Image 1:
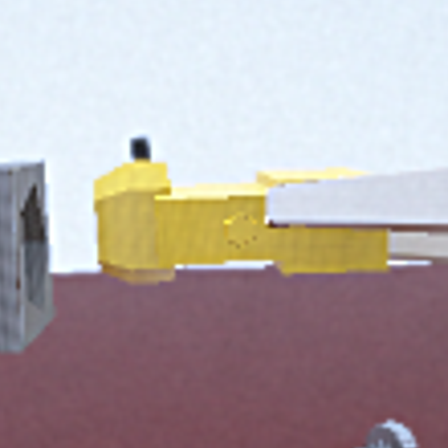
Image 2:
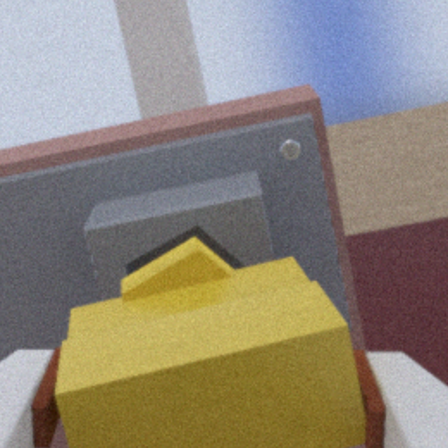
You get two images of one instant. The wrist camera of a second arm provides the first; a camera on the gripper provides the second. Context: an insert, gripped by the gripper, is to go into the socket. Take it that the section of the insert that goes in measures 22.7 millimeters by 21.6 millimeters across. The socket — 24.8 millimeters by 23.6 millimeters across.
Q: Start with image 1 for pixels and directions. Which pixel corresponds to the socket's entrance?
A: (34, 249)
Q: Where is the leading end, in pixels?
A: (96, 227)
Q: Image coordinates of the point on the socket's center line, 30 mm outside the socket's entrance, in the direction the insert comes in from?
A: (199, 242)
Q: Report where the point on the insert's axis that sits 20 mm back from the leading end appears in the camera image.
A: (206, 220)
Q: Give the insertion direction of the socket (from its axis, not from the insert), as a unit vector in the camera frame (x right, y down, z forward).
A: [-0.99, 0.02, 0.13]
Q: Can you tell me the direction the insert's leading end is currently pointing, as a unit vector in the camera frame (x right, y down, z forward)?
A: [-1.00, 0.06, 0.02]
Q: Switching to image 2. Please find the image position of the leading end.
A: (185, 295)
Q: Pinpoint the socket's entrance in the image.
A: (190, 292)
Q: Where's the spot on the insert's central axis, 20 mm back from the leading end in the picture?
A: (194, 335)
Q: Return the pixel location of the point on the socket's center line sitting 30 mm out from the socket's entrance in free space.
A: (184, 356)
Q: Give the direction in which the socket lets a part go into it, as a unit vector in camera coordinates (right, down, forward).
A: [0.03, -0.26, 0.97]
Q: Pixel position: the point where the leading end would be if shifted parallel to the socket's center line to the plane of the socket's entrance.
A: (187, 274)
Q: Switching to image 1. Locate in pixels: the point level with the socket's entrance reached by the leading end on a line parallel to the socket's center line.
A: (33, 230)
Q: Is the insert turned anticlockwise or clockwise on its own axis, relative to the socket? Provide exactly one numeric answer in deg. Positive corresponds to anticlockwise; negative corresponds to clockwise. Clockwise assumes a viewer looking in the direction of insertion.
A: 0
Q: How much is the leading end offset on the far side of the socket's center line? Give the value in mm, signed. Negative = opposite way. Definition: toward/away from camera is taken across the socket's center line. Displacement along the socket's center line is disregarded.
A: 0
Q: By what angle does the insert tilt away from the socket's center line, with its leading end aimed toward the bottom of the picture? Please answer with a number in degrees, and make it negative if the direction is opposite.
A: 1
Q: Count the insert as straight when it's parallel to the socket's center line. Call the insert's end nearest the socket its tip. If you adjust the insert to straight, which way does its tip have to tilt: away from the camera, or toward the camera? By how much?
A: Away from the camera, 6 degrees
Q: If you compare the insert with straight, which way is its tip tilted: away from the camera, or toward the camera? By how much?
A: Toward the camera, 6 degrees
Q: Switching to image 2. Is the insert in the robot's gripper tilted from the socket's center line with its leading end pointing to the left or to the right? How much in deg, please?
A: 6 degrees left
